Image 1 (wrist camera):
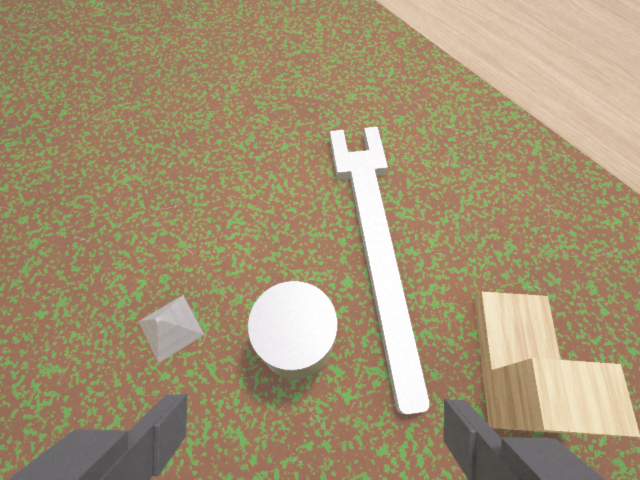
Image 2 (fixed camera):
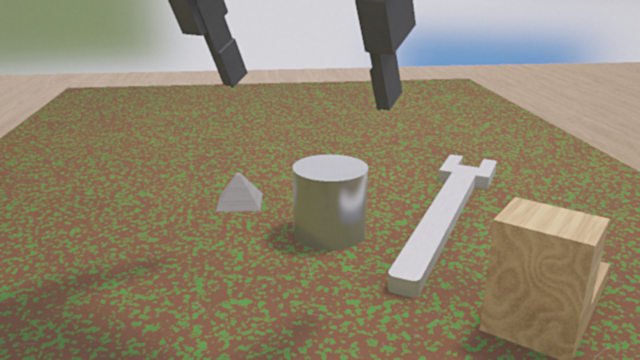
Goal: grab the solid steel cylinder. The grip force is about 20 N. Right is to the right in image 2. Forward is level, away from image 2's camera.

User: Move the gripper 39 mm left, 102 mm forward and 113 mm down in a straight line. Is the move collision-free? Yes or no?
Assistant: No
